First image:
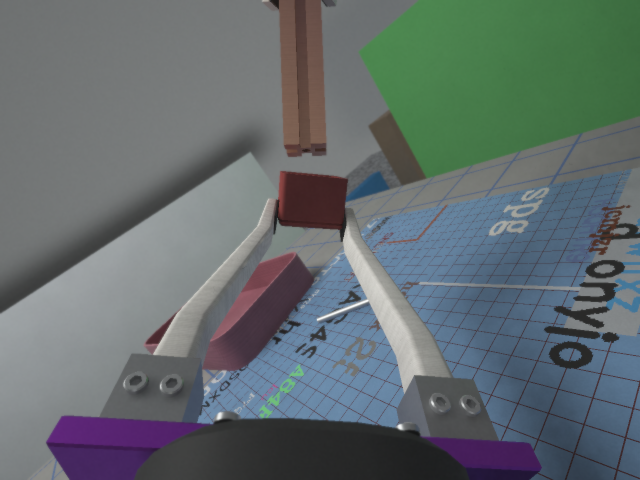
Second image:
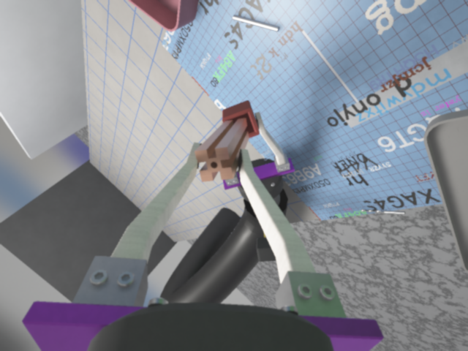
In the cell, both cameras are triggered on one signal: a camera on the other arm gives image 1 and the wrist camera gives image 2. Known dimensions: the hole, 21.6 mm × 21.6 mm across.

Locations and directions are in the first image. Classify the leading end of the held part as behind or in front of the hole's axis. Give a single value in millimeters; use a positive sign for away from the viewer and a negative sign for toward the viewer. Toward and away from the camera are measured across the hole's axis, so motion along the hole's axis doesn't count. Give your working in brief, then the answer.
The first image: tip at (306, 150), hole at (312, 174)
The second image: tip at (237, 129), hole at (241, 126)
Let g be the gap along the axis, d the offset away from the first image's camera, and s the offset to the right in the first image
s ≈ -3.9 mm
In the first image it looks 11.4 mm out along the axis: 1.0 g + 0.03 d = 11.4
In the second image it looks 2.4 mm out along the axis: 0.42 g - 0.9 d - 0.1 s = 2.4
Solving: g = 11.3 mm, d = 3.0 mm
Answer: +3.0
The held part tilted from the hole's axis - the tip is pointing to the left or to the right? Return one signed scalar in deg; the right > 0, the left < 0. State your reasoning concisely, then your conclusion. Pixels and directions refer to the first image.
Tip at (306, 150)
50 mm back along its center line: (302, 52)
If it were straight, that would be at (315, 39)
The difference has a component of 12.6 px to the left
At about 2.08 px/mm, that's 12.6 / 2.08 = 6.1 mm
Its back end leans asin(6.1 / 50) = 7° that way, so its tip points to the right
Answer: +7
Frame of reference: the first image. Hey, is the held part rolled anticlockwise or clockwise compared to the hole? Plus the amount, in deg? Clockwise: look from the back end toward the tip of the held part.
clockwise, 10 deg
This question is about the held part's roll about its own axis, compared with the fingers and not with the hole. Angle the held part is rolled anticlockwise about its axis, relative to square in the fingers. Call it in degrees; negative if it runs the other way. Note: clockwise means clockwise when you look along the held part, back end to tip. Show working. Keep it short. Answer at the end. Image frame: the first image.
Across its tip, its midline runs from (286, 151) to (326, 149)
Square in the fingers, that would run from (287, 153) to (325, 147)
So it's rolled about 20° anticlockwise
Answer: +20
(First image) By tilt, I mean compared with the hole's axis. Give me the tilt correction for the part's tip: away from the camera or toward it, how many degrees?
Away from the camera, 15°
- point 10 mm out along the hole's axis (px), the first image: (313, 153)
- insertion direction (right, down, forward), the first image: [-0.10, 0.97, 0.22]
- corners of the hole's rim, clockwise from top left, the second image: (227, 121), (247, 113), (254, 132), (235, 139)
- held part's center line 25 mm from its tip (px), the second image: (233, 136)
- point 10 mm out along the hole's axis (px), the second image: (241, 131)
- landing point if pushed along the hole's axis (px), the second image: (236, 124)
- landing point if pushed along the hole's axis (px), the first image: (304, 173)
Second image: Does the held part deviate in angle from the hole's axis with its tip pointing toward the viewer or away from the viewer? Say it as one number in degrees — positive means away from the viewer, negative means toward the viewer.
+14
